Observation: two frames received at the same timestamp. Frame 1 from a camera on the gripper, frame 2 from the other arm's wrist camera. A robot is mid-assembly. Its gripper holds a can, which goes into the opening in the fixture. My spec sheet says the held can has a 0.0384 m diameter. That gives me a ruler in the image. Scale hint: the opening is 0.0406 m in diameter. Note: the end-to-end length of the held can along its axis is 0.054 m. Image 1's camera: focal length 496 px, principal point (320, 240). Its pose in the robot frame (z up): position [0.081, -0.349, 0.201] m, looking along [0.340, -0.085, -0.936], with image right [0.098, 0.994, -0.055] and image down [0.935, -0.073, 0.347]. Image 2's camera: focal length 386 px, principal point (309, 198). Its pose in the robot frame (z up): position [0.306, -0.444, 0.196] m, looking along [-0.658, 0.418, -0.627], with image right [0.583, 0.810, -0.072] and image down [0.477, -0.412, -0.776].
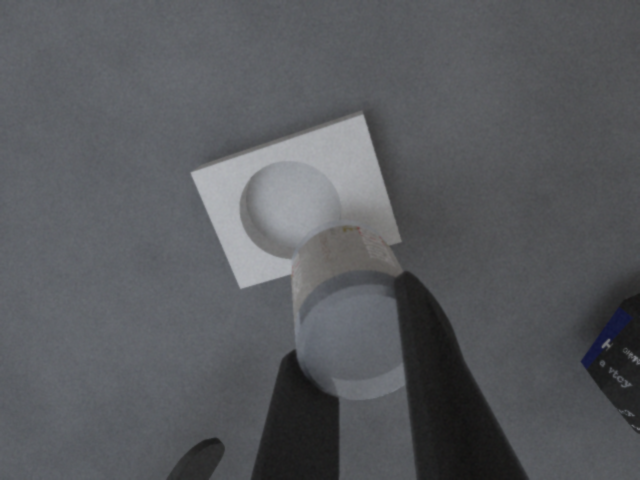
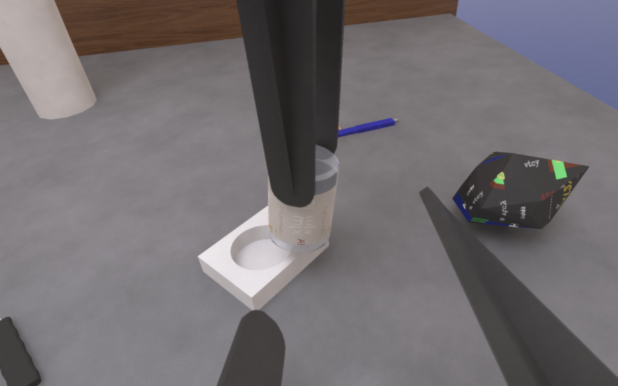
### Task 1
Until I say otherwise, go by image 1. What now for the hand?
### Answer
Tilt the can's rear end 8.3° left, pivoting on its leading end. Shift the can 23.2 mm left and 12.6 mm closer to the camera. Then push it straight in.
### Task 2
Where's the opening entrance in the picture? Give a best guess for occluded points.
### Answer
(290, 211)
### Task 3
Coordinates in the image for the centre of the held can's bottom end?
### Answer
(341, 265)
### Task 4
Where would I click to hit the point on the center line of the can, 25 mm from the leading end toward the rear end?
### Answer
(350, 298)
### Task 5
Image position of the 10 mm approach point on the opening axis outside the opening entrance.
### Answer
(287, 219)
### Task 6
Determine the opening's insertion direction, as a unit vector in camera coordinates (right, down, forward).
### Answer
[0.05, -0.35, 0.94]
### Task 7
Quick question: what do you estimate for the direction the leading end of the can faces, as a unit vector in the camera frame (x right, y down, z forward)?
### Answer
[-0.08, -0.38, 0.92]
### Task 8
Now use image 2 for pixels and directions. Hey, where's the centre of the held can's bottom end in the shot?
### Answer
(299, 233)
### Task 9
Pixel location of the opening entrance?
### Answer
(261, 246)
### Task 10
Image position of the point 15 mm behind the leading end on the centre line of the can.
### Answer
(300, 214)
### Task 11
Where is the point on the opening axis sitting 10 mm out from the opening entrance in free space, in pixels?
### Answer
(258, 235)
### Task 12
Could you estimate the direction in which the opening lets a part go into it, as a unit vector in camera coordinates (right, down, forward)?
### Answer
[0.07, 0.78, 0.63]
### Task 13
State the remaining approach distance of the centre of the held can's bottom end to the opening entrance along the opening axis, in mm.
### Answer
14.0 mm
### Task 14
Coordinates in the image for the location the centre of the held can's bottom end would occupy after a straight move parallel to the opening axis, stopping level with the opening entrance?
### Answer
(300, 248)
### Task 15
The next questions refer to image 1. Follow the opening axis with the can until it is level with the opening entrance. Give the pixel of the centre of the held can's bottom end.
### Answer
(342, 251)
